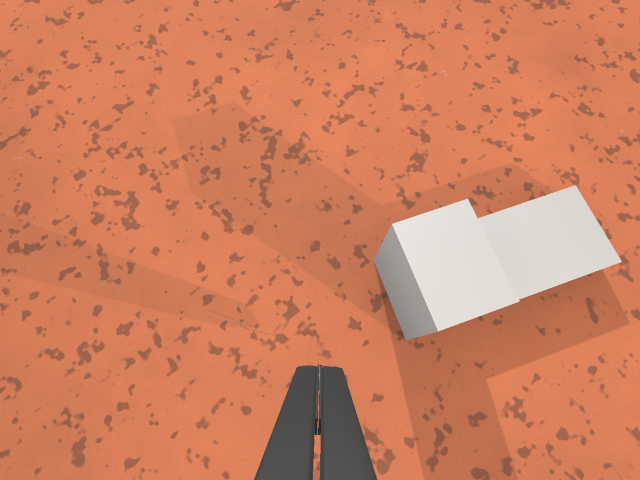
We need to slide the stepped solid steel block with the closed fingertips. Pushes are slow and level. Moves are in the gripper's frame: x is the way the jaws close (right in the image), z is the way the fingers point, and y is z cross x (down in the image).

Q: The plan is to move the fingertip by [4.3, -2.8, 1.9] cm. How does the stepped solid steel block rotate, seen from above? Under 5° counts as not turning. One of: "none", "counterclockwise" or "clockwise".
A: none

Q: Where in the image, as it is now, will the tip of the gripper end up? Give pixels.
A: [439, 279]

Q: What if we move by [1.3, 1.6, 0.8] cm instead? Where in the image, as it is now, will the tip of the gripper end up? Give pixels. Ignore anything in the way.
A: [352, 396]

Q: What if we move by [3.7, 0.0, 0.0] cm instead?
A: [426, 375]

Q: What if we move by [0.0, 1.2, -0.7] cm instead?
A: [318, 413]
